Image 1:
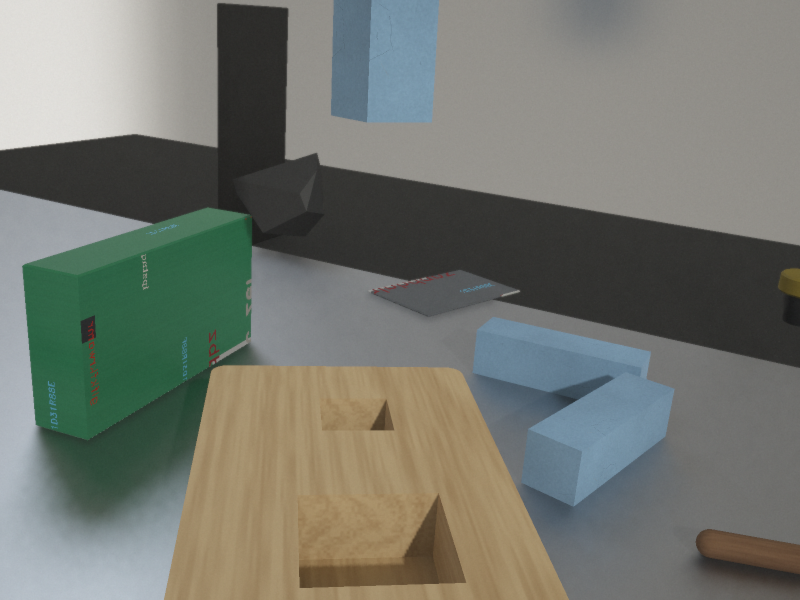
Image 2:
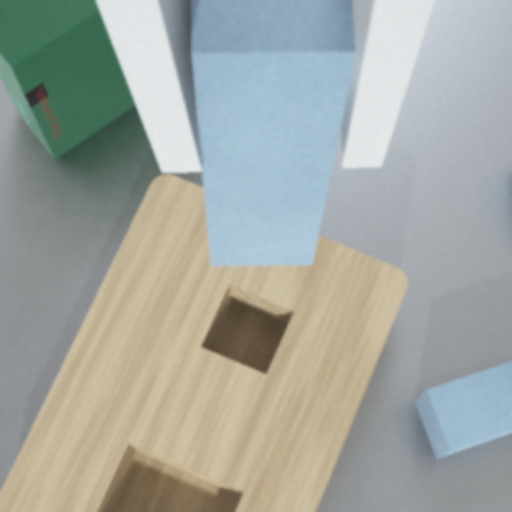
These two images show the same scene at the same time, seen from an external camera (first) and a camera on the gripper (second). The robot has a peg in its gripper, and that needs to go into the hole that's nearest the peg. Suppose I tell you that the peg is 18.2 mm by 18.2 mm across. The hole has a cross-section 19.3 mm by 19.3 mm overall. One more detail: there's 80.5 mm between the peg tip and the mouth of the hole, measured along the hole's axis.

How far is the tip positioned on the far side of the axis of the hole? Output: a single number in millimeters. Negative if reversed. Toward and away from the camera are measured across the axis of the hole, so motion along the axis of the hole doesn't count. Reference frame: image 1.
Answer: 0.5

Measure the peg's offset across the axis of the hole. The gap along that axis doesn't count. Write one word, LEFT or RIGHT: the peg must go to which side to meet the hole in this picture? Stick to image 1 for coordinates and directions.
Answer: LEFT

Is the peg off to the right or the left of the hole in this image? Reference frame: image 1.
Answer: The right

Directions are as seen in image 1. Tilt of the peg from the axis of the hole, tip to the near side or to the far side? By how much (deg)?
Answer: 2 deg to the near side

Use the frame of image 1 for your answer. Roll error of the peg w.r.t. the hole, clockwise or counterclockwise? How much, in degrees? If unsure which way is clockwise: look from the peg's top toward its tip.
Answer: 25 deg counterclockwise

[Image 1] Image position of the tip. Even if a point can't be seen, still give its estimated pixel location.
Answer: (380,119)

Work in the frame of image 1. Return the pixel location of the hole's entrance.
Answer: (355,413)

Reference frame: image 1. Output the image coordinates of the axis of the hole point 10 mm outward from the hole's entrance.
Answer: (357,380)

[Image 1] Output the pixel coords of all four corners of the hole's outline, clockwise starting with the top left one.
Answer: (319,398), (386,398), (394,430), (322,430)

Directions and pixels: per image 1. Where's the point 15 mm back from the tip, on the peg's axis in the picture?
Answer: (383,55)

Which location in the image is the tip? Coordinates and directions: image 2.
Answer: (260,218)

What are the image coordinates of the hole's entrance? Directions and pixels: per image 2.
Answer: (247,328)

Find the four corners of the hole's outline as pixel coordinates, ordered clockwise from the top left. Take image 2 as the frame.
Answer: (229,283), (294,311), (266,374), (200,346)

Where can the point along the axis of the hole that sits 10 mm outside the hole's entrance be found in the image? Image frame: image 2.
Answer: (247,319)

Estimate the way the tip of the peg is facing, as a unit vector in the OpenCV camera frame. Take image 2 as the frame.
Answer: [-0.05, 0.25, 0.97]

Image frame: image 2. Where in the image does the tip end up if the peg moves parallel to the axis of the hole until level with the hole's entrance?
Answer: (255,331)

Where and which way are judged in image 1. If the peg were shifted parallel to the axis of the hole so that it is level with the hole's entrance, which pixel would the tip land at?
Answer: (363,413)

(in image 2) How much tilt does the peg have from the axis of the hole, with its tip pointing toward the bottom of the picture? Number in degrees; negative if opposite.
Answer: 3

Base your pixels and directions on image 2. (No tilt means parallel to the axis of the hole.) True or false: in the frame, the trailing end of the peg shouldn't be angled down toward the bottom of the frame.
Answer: False

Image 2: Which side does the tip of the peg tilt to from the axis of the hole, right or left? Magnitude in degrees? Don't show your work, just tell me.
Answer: 0 deg
